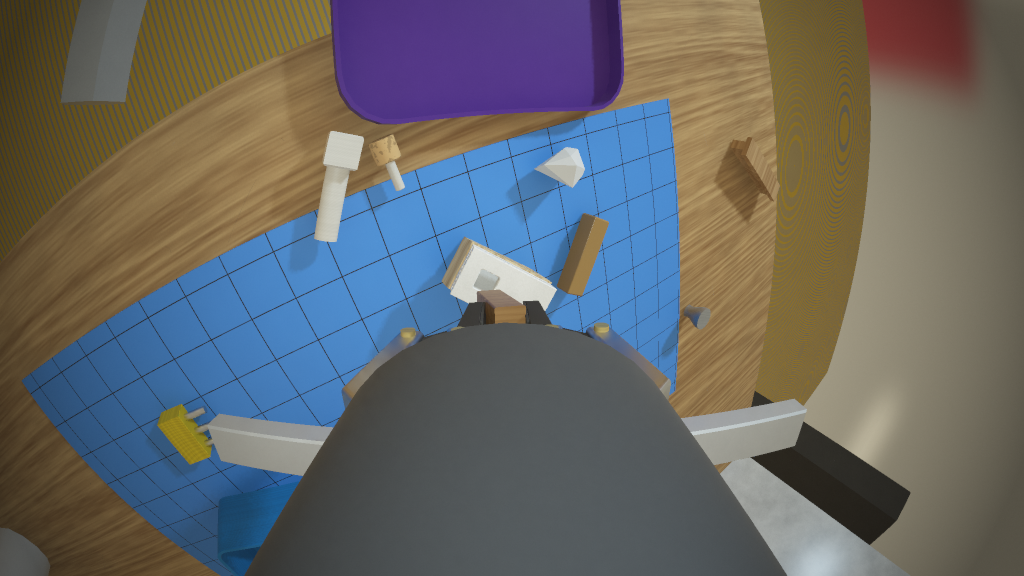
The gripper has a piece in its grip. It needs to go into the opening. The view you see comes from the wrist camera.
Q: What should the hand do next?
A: Tilt the piece's back end 6.0 degrees left and 3.6 degrees down in the image, pivoting on its tip. Twist it 29.5 degrees clockwise, as seen from its back end. Shift the piece 1 mm right and 1 mm up in the image. Then push it straight in.
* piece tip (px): (489, 302)
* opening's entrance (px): (486, 282)
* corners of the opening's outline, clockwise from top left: (482, 268), (500, 278), (490, 296), (472, 287)
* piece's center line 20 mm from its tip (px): (498, 310)
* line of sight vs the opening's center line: 10.8 degrees

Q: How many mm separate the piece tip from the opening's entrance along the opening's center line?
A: Hard to tell when looking along the axis: probably 25 to 48 mm. A side view would help.
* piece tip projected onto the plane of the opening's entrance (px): (483, 284)
